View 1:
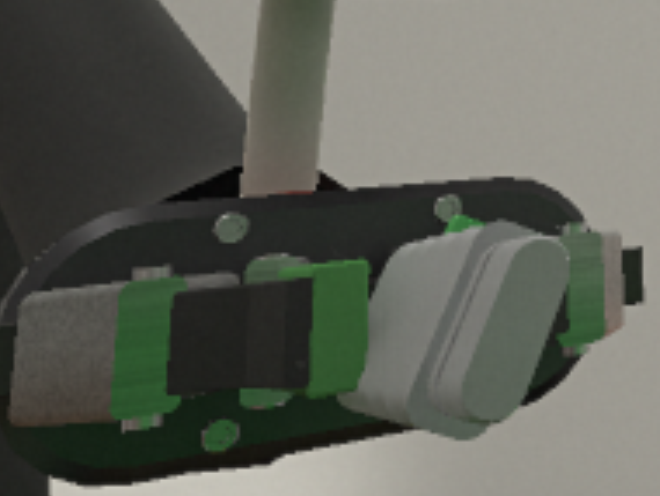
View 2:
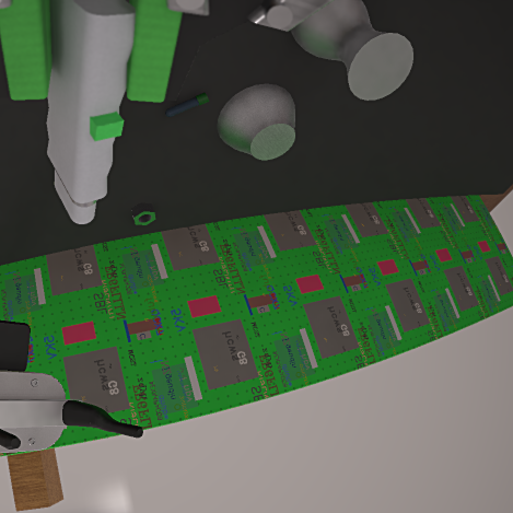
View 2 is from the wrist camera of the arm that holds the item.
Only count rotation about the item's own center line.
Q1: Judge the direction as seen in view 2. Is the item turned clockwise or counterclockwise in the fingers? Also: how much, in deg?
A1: 25° counterclockwise
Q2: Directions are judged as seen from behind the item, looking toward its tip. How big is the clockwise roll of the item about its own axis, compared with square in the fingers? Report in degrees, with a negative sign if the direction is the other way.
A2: -25
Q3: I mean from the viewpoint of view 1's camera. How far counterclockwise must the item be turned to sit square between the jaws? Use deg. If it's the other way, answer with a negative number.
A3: +25
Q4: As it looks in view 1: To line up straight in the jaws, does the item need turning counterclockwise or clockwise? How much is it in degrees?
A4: 25° counterclockwise
